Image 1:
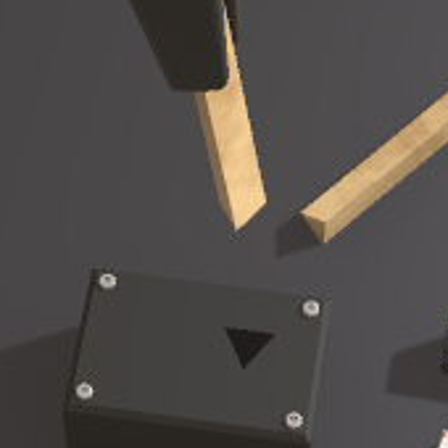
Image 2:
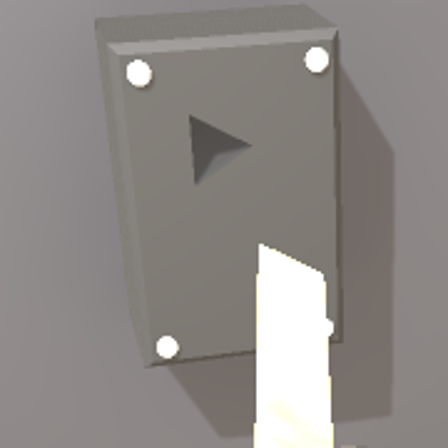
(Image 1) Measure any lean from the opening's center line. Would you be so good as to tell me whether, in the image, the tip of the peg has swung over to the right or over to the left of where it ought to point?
It has swung 11.2° over to the right.
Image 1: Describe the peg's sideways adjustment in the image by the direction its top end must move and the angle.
Right, 11.2°
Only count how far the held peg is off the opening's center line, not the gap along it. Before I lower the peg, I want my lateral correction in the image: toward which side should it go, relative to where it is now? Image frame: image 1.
The right.
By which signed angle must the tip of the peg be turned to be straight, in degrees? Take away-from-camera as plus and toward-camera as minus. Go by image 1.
+14.1°
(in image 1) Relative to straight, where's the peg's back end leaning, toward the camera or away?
It's leaning away from the camera.
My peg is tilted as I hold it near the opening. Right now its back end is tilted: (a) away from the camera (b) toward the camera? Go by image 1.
a
